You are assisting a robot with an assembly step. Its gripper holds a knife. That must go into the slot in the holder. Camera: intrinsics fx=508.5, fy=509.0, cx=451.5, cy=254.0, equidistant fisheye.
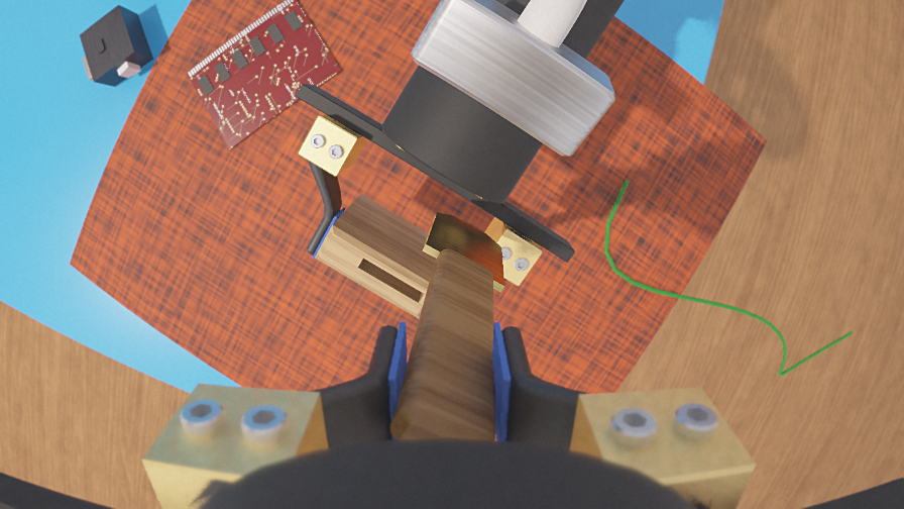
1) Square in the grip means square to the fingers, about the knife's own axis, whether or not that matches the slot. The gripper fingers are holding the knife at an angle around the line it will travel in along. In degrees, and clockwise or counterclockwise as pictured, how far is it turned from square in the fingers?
28 degrees, clockwise
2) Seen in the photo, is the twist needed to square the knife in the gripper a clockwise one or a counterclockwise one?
It's a counterclockwise twist.
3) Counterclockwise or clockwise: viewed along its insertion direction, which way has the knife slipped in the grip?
It has slipped clockwise in the grip.
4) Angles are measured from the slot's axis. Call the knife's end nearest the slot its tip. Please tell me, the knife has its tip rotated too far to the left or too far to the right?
Too far to the right.
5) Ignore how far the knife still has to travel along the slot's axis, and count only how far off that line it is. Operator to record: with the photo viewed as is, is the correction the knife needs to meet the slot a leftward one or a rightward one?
Leftward
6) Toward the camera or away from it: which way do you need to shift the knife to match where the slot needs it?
Away
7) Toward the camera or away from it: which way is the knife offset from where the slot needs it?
Toward
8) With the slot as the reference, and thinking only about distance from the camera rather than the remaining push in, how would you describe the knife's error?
Closer to the camera than the target
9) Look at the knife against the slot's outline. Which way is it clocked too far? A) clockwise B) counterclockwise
B
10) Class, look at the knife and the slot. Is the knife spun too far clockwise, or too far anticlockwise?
anticlockwise
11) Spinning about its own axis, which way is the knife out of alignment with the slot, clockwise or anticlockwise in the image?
It's out anticlockwise.
